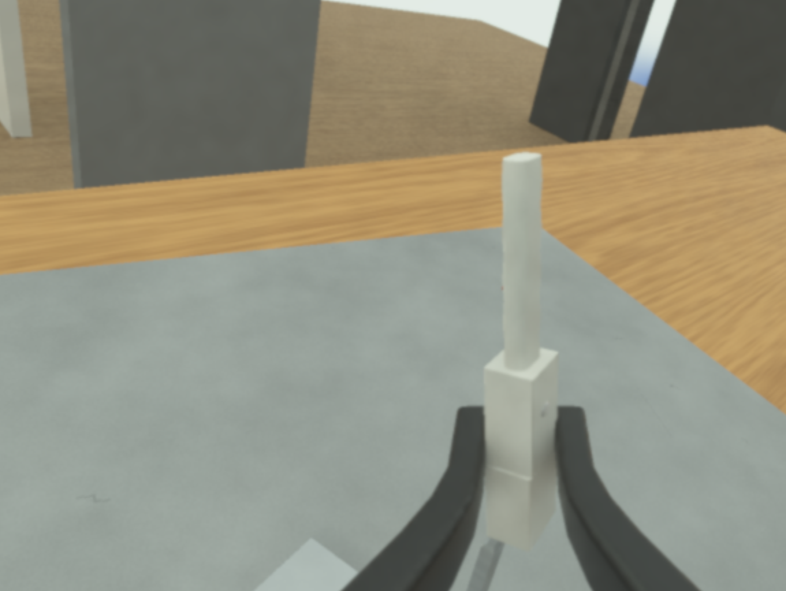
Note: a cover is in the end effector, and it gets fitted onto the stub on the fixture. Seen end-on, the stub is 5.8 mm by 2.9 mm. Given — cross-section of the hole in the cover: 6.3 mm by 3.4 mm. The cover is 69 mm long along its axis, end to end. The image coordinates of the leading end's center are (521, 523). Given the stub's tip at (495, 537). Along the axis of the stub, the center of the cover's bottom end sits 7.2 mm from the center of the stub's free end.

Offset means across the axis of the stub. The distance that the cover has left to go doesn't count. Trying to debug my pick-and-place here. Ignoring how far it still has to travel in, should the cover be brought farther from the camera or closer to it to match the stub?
Farther

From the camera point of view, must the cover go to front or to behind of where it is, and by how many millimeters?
To behind, 0.6 mm

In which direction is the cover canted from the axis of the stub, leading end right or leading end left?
right

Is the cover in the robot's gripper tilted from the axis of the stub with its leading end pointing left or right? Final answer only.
right

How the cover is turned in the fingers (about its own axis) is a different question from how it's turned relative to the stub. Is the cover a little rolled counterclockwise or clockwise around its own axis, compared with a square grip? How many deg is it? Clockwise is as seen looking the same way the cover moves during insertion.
clockwise, 27°

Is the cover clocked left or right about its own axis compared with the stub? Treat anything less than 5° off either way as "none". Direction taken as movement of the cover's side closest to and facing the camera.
none

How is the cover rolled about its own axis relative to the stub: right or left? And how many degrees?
right, 1°

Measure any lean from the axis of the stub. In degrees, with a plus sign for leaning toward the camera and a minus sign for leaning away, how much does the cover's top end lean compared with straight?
-4°

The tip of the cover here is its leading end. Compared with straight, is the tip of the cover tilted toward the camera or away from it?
The tip is tilted 4° toward the camera.

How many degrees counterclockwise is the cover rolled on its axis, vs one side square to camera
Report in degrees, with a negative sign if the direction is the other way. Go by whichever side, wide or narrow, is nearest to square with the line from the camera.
-26

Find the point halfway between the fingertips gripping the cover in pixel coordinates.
(520, 417)

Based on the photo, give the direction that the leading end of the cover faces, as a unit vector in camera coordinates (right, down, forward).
[0.00, 0.95, 0.33]
